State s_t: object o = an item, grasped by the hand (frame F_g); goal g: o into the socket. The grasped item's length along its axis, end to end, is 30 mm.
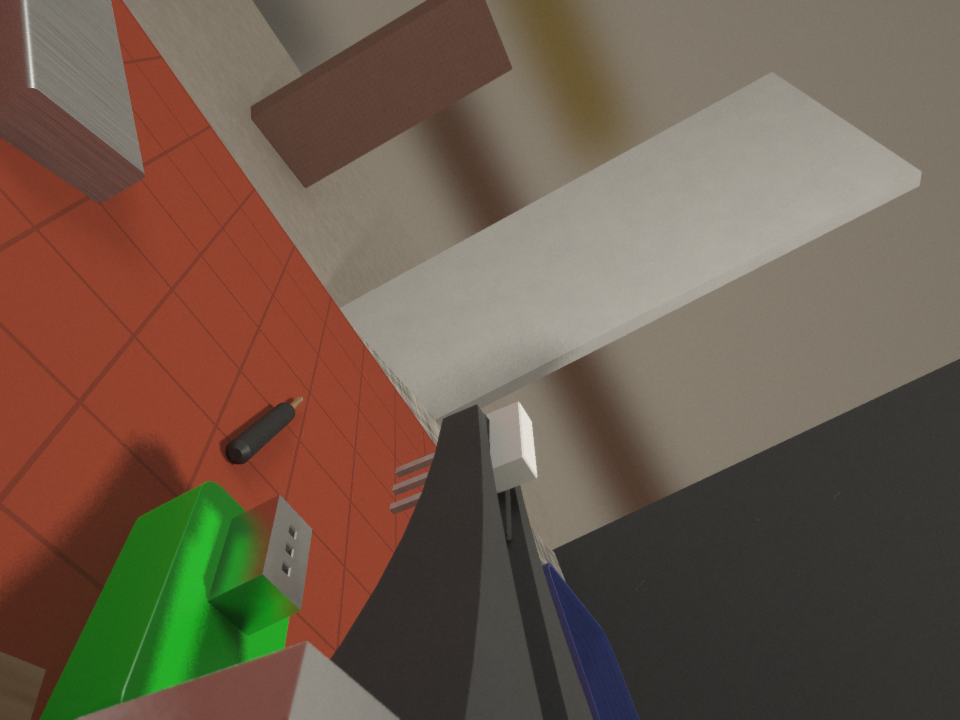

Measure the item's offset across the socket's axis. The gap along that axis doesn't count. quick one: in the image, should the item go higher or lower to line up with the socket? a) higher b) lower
b
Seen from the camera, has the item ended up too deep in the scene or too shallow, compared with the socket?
Too deep
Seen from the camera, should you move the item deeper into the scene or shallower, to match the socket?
Shallower
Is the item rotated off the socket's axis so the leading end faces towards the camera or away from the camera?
away
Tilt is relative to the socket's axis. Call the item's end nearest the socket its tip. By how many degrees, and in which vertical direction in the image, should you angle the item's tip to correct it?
5° down
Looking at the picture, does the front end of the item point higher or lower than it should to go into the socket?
higher
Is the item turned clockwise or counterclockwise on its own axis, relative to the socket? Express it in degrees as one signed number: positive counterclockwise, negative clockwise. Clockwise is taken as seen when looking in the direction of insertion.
1
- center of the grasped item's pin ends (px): [394, 490]
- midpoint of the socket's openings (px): [289, 549]
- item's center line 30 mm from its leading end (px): [527, 438]
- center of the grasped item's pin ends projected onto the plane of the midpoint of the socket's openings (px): [293, 540]
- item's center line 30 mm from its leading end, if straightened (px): [525, 425]
